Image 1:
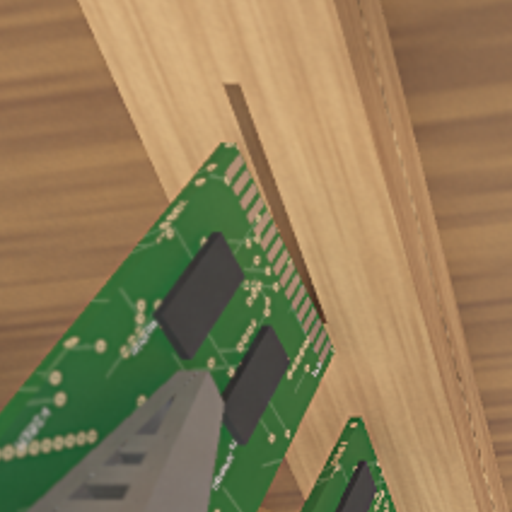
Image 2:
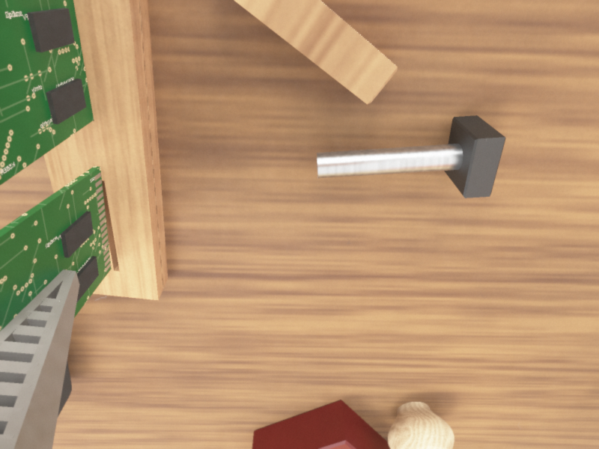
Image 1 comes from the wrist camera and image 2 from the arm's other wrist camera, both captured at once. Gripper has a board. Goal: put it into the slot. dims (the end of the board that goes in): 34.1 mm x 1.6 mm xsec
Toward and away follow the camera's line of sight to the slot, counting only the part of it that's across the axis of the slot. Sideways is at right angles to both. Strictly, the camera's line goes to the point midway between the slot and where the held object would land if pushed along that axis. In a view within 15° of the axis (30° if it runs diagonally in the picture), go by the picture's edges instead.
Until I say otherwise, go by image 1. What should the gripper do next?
Tilt the board's back end 4° to the left and 5° nearer to the camera, pivoting on its leading end. Move the board 3 mm to the left and 3 mm nearer to the camera. Then push it straight in.
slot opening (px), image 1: (279, 214)
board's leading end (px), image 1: (285, 256)
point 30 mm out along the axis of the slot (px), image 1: (139, 382)
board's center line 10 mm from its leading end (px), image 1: (249, 314)
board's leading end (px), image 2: (103, 220)
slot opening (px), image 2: (109, 229)
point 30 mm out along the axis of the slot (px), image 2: (55, 301)
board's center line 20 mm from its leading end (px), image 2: (67, 257)
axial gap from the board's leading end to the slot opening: 2 mm
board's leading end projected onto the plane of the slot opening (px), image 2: (106, 216)
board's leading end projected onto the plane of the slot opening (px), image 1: (292, 246)

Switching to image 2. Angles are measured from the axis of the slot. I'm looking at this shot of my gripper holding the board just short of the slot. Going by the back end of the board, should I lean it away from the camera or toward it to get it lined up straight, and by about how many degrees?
Away from the camera, 6°
